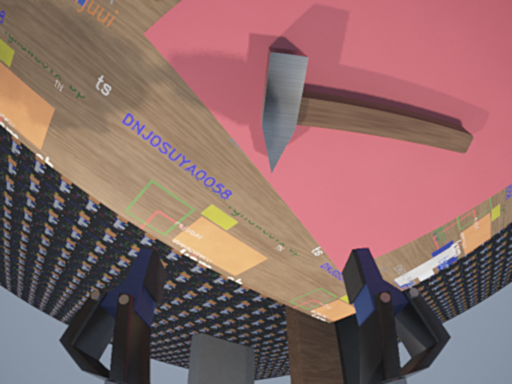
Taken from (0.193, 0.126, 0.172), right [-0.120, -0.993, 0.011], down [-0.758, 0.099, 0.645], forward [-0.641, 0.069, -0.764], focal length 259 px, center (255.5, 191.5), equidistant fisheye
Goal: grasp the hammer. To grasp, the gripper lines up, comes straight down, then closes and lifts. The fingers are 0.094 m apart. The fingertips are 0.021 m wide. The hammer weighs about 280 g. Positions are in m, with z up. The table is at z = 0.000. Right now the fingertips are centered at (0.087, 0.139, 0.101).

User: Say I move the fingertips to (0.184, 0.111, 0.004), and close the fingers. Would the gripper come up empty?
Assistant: Yes.

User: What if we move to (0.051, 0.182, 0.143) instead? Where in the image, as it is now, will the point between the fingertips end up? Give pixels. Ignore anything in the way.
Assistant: (186, 363)

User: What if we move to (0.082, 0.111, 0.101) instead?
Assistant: (310, 264)

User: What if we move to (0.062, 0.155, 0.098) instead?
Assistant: (232, 285)

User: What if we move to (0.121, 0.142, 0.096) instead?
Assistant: (236, 209)
